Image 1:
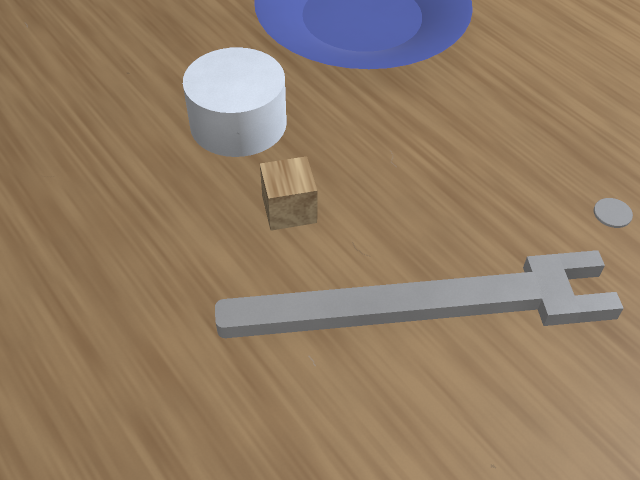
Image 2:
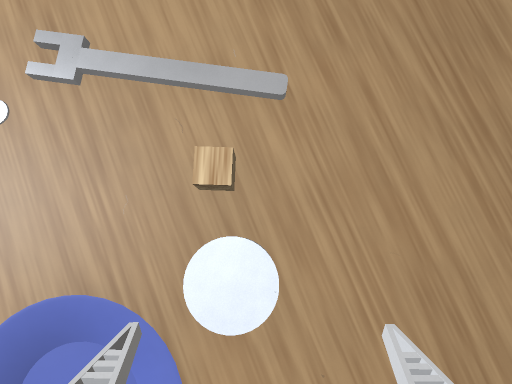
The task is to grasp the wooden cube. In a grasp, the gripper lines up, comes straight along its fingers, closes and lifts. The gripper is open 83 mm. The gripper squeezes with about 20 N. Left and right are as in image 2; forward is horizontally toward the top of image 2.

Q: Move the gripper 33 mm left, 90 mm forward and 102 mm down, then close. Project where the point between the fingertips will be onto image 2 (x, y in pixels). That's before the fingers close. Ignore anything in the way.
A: [212, 151]

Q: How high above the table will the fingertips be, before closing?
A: 22 mm

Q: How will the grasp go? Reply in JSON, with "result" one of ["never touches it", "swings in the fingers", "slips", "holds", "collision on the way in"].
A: {"result": "holds"}

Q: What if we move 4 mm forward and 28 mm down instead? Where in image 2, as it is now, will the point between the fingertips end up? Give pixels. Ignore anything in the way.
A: [261, 302]

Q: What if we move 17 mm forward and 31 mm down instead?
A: [261, 269]

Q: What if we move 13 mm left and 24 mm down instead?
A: [228, 313]

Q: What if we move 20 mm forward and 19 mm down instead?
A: [261, 263]
